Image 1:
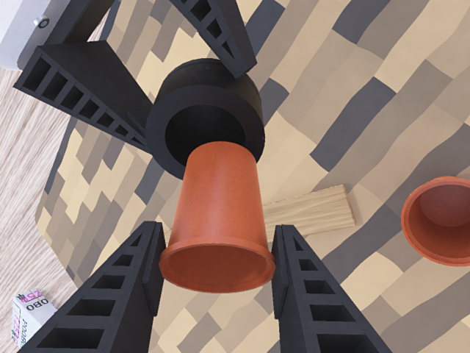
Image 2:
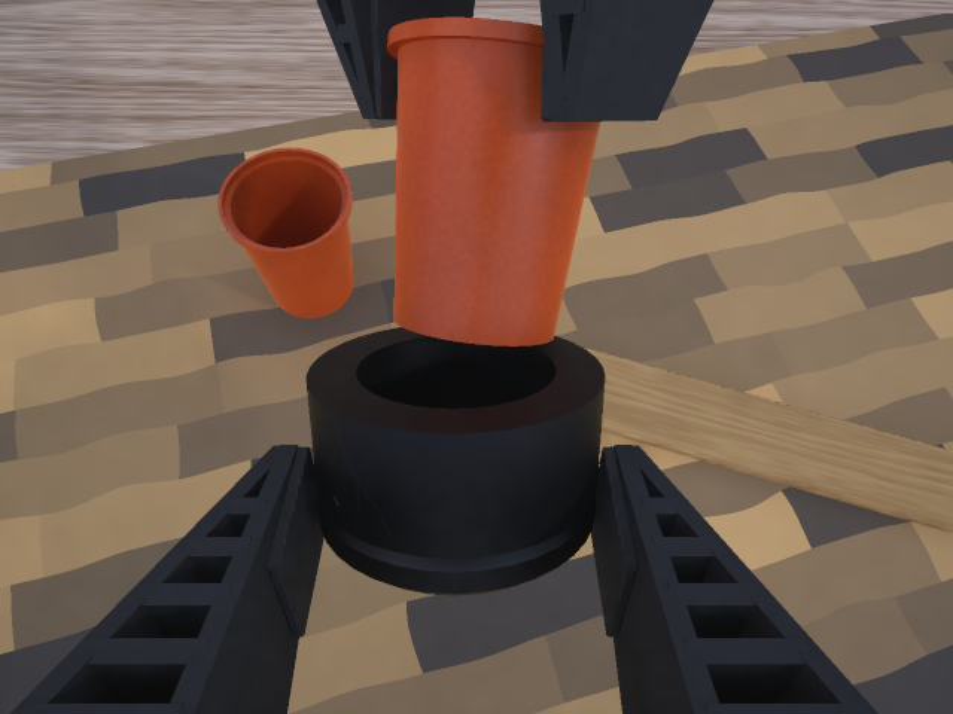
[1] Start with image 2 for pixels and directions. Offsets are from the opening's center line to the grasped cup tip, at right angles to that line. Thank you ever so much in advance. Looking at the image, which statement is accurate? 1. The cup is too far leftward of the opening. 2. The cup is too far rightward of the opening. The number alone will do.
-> 2
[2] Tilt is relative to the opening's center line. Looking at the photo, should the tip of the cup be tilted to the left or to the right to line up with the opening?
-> To the right.
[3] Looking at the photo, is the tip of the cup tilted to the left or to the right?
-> To the left.
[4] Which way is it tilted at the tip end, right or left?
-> left
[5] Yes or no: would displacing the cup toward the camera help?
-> Yes
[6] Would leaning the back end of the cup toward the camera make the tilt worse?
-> No
